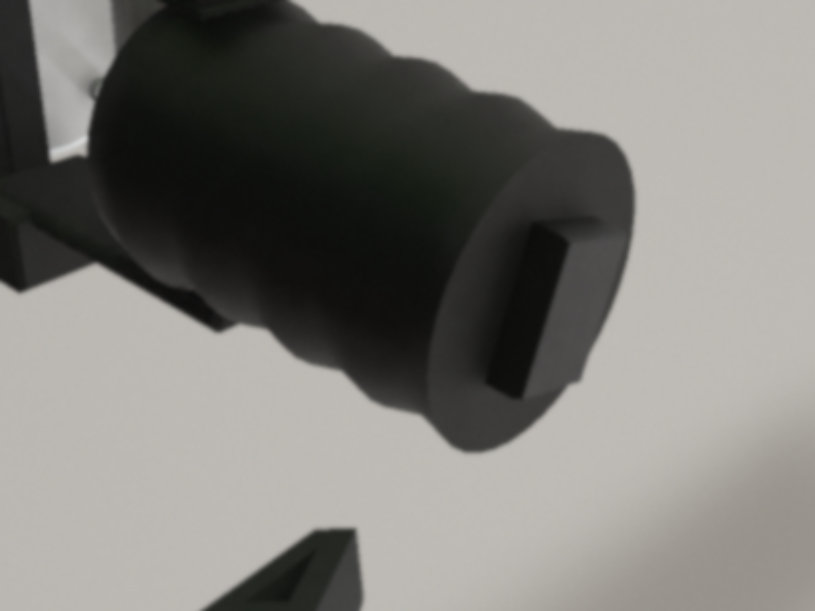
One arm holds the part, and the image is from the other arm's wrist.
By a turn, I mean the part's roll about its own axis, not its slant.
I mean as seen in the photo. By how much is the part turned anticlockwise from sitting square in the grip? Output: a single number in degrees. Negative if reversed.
-17

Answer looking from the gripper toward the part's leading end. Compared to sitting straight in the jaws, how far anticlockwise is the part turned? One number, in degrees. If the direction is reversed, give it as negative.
17

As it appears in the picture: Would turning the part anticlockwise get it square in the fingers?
yes
